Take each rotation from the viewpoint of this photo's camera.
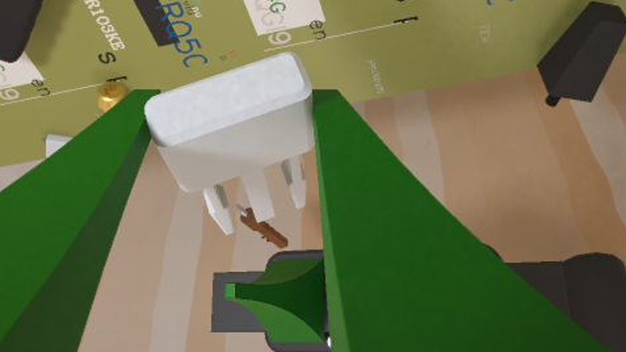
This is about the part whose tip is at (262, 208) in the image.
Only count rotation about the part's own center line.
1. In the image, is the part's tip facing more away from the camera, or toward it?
Away
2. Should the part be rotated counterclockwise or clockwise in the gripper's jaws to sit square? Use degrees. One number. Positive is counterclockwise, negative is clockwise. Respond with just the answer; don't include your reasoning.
-20
